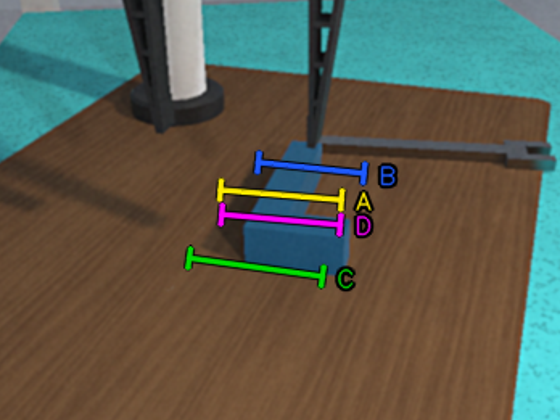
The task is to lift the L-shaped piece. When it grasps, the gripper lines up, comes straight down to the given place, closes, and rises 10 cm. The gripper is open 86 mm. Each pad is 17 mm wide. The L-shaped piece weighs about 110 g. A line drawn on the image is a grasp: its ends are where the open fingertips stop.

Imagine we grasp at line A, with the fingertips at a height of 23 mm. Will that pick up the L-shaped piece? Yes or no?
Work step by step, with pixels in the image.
Open fingertips: (220, 190) and (341, 199)
Way in: clear.
The fingers overlap it by 6 mm from their tips.
Width at the pads: 23 mm
Once gripped, the pads press on it head-on.
Weight: about 110 g
Center of mass: (292, 208), 8 mm horizontally from the middle of where it's gripped
The pads can hold that.
Answer: Yes
